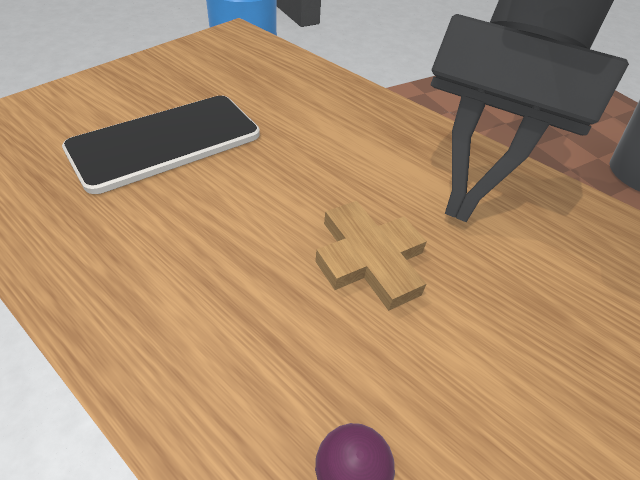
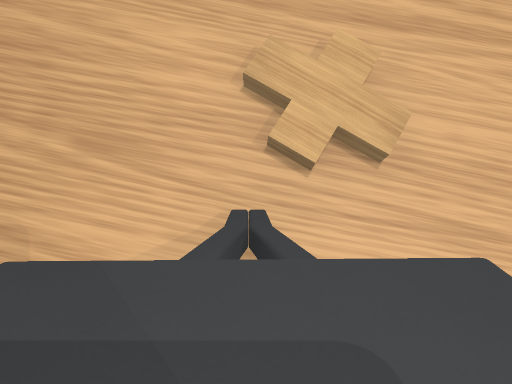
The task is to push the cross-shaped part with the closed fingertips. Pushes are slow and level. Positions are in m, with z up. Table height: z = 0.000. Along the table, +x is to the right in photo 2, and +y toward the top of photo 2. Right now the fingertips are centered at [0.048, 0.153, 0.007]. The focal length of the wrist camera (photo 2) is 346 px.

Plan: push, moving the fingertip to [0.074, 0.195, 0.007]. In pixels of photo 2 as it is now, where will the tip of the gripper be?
[301, 135]

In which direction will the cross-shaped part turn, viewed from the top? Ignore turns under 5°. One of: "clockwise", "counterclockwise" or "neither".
neither
